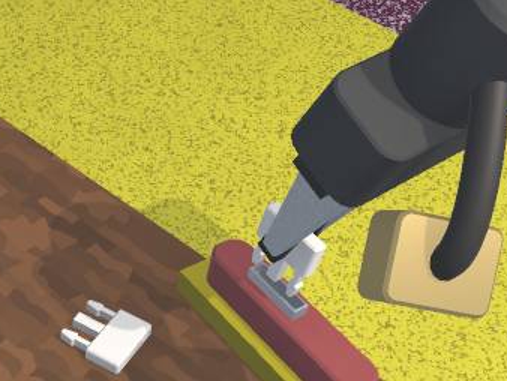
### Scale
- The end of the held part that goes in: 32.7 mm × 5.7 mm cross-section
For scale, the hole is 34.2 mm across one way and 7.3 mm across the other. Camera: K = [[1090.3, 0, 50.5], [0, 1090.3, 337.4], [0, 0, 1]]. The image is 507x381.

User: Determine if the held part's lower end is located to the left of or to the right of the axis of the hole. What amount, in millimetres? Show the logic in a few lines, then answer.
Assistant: Leading end at (273,276), hole at (278,285)
Gap along the axis ≈ 4.7 mm
Pushed straight in, it lands at (271,283)
Its miss has a component of 7.3 px left
Scale that way ≈ 1.94 px/mm
Offset = 7.3 / 1.94 = 3.8 mm
So: left, 3.8 mm

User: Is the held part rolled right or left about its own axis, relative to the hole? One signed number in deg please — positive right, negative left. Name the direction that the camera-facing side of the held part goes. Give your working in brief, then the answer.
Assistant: Across its leading end, its midline runs from (254,258) to (293,295)
Matched to the hole, that would run from (256,257) to (291,296)
So it's rolled about 4° right
So: 4

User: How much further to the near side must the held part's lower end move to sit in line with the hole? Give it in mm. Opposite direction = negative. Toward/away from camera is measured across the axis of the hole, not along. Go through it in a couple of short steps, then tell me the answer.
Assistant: Leading end at (273,276), hole at (278,285)
Gap along the axis ≈ 4.7 mm
Pushed straight in, it lands at (271,283)
Its miss has a component of 1.1 px to the far side
Scale that way ≈ 1.34 px/mm
Offset = 1.1 / 1.34 = 0.8 mm
So: 0.8

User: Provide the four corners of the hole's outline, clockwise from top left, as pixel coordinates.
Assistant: (252,268), (263,263), (305,304), (294,309)

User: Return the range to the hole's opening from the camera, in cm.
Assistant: 58.3 cm

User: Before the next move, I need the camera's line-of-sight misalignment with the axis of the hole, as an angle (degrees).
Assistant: 46°

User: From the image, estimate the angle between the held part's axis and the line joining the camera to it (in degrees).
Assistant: 47°

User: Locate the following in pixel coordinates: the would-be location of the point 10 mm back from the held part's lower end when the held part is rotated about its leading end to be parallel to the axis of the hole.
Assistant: (277,263)
